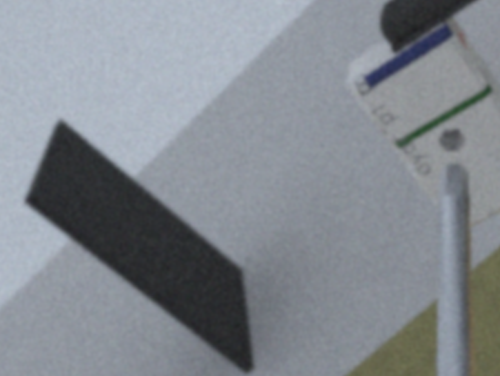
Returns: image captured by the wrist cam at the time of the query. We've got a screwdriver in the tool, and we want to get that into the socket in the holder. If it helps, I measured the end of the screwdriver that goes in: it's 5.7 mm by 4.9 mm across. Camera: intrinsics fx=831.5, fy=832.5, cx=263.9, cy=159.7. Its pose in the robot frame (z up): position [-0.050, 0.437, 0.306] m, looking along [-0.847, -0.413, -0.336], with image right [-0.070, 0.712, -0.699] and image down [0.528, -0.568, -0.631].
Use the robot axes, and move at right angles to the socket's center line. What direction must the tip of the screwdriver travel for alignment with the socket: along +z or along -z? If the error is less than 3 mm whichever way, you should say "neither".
neither
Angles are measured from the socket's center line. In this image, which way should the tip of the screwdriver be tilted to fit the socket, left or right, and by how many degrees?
Left, 4.2 degrees
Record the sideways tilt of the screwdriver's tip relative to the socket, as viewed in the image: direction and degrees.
Right, 4.2°
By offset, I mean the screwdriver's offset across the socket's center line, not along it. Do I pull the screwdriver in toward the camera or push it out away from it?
Push it out away from the camera, 1 mm.
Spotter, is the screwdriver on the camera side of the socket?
Yes
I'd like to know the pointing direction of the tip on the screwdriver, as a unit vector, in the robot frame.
[-0.99, 0.16, 0.02]
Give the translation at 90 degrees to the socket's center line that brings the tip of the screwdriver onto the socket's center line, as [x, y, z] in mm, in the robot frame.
[0.1, -0.2, -1.2]
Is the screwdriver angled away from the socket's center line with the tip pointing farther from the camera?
no
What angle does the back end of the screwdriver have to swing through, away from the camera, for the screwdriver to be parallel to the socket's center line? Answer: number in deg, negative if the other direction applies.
-10.5
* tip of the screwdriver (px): x=454, y=172
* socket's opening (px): x=452, y=140
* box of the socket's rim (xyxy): [439, 129, 465, 151]
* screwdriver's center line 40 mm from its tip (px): x=455, y=328
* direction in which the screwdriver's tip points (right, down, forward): [0.17, -0.62, 0.76]
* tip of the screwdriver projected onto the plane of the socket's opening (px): x=449, y=136
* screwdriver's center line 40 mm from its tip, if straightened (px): x=469, y=293
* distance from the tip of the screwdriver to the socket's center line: 1 mm
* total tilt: 11.3°
